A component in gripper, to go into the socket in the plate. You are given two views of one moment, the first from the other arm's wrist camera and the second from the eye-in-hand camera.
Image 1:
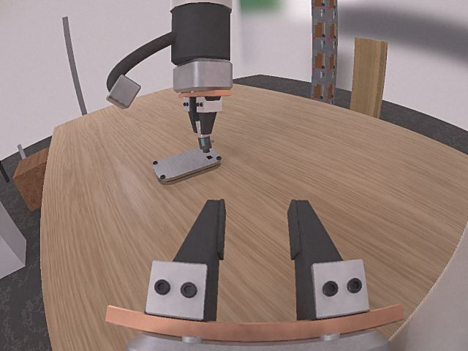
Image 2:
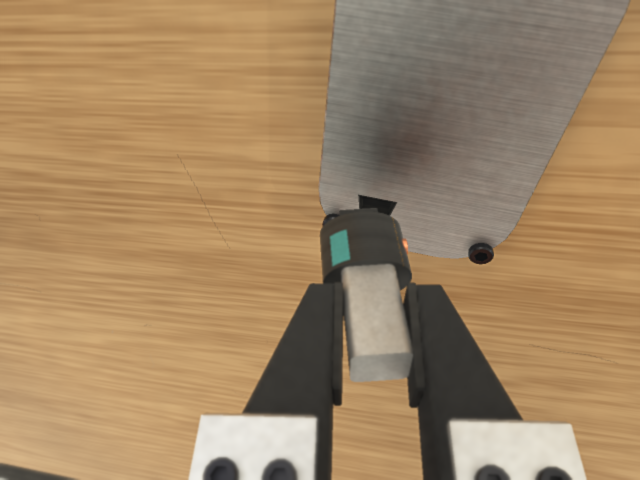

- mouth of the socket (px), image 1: (209, 157)
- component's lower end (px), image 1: (206, 152)
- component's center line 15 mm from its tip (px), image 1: (204, 140)
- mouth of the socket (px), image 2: (375, 207)
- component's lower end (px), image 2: (357, 216)
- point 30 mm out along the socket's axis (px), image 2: (358, 295)
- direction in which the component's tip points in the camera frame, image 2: [-0.06, -0.72, 0.69]
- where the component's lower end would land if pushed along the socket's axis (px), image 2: (363, 192)
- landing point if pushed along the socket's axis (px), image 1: (207, 159)
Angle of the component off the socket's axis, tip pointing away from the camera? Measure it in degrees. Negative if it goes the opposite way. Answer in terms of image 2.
-2
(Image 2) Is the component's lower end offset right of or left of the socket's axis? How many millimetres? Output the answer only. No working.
3.9 mm left
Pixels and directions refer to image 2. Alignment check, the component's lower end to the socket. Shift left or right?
right
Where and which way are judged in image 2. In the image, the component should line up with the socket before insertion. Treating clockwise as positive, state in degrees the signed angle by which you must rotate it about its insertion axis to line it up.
+6°
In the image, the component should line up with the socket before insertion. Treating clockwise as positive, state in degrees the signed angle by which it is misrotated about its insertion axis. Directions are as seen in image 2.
-6°
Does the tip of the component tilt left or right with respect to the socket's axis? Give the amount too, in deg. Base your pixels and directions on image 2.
15° left
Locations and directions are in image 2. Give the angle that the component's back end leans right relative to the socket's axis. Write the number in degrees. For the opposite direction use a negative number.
15
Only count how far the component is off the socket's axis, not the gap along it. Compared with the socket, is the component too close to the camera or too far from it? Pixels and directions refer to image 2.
Too close
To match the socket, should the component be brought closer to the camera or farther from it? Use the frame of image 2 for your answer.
Farther
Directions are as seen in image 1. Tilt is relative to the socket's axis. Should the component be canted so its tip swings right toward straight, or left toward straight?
Left
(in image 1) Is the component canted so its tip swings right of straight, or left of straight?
Right
